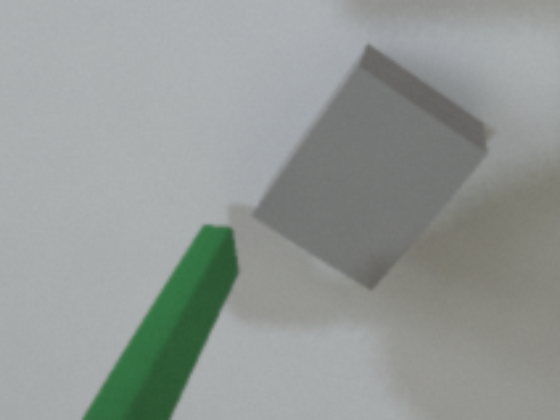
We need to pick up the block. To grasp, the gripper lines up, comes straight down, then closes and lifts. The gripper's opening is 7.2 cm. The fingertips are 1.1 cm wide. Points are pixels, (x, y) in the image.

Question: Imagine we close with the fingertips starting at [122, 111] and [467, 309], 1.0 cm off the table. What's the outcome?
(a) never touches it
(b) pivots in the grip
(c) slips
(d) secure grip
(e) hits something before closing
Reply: d
